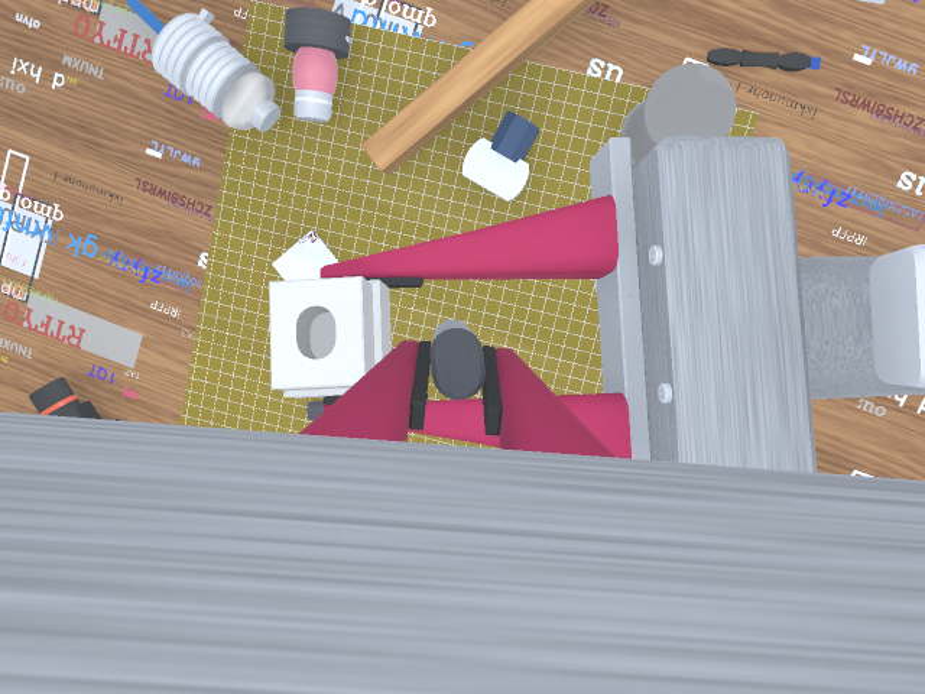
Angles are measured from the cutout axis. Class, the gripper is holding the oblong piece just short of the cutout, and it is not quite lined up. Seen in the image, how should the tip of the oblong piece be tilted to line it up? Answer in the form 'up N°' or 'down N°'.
down 8.8°
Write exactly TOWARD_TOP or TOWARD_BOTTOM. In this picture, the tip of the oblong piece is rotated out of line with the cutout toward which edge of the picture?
TOWARD_TOP
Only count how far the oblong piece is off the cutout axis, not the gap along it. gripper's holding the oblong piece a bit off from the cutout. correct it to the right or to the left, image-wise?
to the left
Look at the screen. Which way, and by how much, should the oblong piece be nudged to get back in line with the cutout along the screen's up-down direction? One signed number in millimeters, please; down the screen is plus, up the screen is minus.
-3.2 mm
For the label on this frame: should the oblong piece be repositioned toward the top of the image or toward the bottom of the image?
Top
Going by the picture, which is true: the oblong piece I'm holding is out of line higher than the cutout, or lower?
lower
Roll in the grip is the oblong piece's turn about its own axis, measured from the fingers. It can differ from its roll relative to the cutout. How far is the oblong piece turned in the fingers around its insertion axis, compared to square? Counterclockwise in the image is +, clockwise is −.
11.4°
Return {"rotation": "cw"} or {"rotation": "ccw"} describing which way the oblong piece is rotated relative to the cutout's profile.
{"rotation": "ccw"}
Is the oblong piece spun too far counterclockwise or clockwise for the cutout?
Counterclockwise
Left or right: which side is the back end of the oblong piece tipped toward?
Right
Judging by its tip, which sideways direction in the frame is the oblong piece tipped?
Left
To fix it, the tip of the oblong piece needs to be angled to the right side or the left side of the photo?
It needs to be angled to the right side.
